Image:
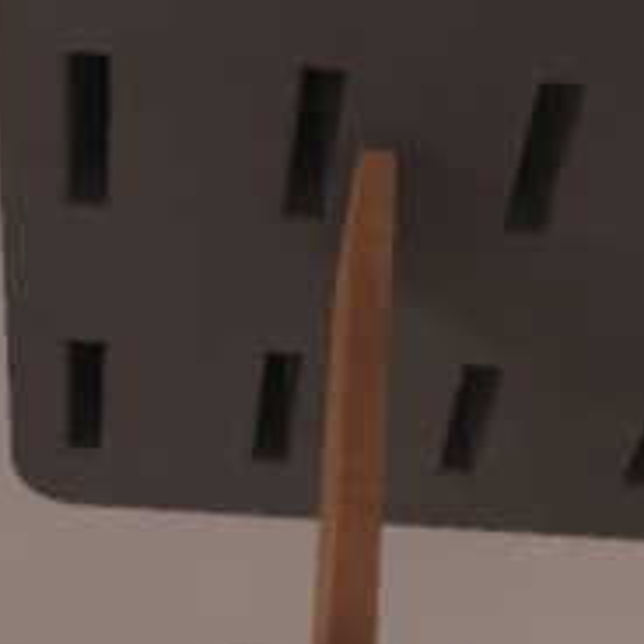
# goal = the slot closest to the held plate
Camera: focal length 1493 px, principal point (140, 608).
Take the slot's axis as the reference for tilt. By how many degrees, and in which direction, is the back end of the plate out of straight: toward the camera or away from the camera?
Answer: 5°, away from the camera
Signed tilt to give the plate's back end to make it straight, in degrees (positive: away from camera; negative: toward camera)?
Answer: -5°
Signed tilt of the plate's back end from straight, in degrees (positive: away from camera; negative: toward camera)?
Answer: +5°
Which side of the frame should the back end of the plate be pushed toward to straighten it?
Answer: Right
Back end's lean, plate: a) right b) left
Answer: b
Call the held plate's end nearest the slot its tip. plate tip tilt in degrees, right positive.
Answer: 5
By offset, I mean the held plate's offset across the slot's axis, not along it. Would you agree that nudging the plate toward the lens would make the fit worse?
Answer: No
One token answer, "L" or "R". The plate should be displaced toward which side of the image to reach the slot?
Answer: L
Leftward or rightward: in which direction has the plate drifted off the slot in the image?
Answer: Rightward
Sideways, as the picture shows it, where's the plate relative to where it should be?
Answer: Too far right
